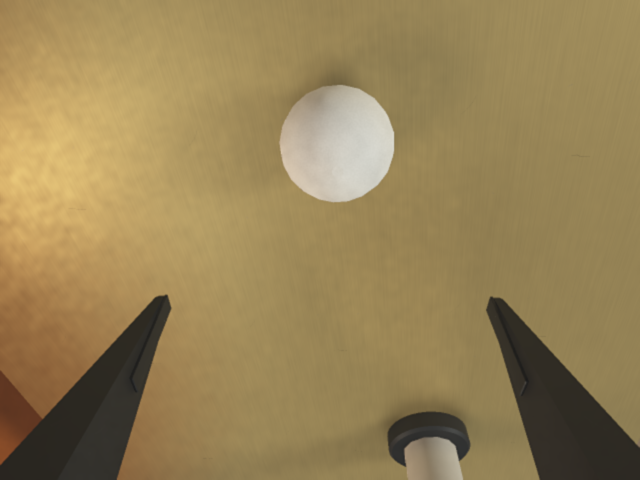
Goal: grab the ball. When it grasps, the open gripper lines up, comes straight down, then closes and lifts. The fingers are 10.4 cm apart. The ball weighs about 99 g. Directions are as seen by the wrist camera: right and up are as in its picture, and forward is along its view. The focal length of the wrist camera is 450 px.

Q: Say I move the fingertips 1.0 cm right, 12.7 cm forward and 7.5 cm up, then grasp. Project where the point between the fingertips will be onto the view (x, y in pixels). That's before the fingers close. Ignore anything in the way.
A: [341, 149]

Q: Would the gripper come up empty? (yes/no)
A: no

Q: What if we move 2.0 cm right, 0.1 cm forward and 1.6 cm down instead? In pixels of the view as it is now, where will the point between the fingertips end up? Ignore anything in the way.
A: [388, 351]

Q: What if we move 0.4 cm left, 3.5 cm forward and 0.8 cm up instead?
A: [316, 271]
